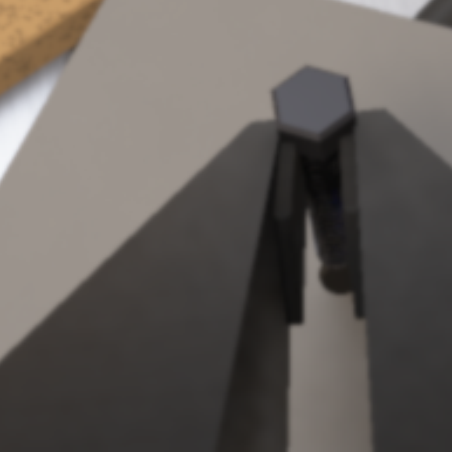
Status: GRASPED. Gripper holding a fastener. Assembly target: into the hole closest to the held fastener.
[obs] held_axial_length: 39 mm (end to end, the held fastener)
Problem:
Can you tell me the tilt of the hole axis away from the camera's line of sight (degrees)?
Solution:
26

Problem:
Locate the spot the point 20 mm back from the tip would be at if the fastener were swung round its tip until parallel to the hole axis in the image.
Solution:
[325, 179]

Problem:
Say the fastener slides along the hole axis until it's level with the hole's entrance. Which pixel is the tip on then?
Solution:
[340, 275]

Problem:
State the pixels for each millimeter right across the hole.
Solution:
6.9

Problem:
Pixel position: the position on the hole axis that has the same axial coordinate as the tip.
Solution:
[337, 249]

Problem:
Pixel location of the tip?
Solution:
[336, 250]

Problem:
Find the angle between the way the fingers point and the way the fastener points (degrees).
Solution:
51

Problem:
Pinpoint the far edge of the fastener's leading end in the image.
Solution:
[333, 231]

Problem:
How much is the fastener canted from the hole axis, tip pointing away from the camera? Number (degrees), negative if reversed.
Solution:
0

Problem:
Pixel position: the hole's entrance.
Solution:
[341, 273]

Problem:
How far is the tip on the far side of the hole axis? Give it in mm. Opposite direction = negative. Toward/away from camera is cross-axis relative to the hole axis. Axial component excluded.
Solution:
0

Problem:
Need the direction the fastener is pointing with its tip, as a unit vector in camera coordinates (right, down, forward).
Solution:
[0.08, 0.60, 0.79]
